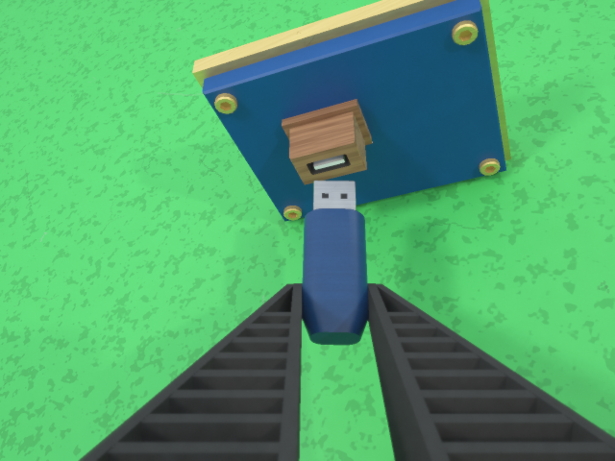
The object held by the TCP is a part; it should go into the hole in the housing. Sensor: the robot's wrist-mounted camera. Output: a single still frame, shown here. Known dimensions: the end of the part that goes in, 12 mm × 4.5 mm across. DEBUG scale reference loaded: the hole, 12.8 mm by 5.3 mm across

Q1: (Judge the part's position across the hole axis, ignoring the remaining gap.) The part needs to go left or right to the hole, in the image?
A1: Left
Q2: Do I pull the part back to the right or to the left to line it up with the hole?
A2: left
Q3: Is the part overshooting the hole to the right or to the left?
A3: right
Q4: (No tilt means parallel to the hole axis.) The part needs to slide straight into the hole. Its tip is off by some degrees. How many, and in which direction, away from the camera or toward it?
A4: 3 degrees, toward the camera.
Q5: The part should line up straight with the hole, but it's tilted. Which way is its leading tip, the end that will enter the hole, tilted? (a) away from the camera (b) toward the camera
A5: b
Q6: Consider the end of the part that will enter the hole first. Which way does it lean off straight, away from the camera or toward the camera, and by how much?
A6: Toward the camera, 3°
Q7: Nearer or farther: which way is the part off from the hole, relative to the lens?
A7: Nearer
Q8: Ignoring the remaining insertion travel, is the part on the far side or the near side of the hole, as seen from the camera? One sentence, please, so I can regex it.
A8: It is on the near side.
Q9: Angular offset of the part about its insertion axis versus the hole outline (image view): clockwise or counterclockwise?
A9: clockwise
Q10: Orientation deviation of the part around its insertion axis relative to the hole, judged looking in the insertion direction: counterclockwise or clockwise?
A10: clockwise
